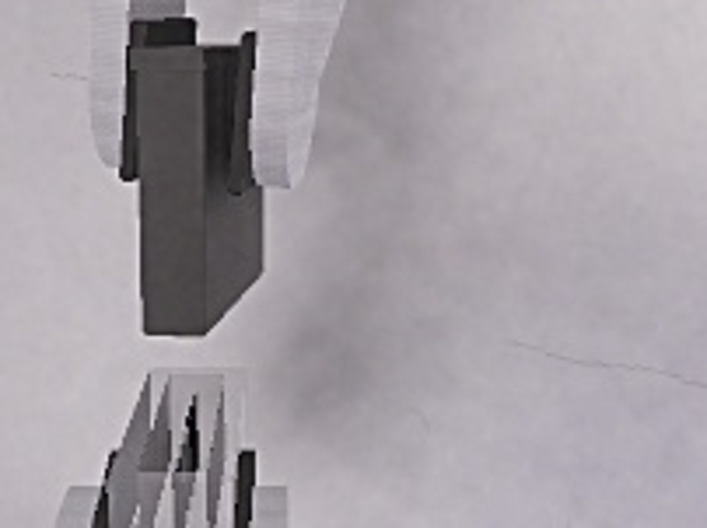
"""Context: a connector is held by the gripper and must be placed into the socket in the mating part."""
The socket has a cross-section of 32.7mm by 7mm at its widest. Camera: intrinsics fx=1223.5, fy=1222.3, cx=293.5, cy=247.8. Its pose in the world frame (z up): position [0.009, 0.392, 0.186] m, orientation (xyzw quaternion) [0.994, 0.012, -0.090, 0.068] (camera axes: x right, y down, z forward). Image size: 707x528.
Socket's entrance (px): [185, 417]
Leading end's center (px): [209, 301]
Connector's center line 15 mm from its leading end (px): [207, 167]
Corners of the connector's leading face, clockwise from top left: [140, 336], [211, 272], [264, 274], [206, 338]
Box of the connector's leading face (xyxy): [140, 272, 264, 338]
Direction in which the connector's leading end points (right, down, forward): [0.00, 0.98, 0.18]
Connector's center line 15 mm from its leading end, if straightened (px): [207, 167]
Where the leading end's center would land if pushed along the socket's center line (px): [211, 417]
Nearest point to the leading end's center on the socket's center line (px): [183, 301]
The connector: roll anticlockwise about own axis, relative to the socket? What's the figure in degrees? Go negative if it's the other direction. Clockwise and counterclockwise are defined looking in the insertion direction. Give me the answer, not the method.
-8.8
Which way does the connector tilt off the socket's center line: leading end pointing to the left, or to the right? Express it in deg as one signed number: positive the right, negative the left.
-0.2
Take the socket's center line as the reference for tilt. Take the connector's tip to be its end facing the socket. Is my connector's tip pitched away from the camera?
No.
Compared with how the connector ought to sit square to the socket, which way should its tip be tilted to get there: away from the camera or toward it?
Away from the camera
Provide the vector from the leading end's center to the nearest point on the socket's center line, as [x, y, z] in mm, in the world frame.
[-2.8, 0.0, 0.5]
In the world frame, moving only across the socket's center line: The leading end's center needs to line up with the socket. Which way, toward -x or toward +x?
-x
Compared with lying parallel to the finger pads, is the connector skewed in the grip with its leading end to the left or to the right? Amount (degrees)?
Right, 5.8°
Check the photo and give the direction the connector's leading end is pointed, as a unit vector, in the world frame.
[0.00, -1.00, -0.04]
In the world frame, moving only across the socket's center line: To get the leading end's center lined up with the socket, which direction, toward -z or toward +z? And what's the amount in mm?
0 mm
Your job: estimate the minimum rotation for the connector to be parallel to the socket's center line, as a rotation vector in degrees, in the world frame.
[2, 0, 0]
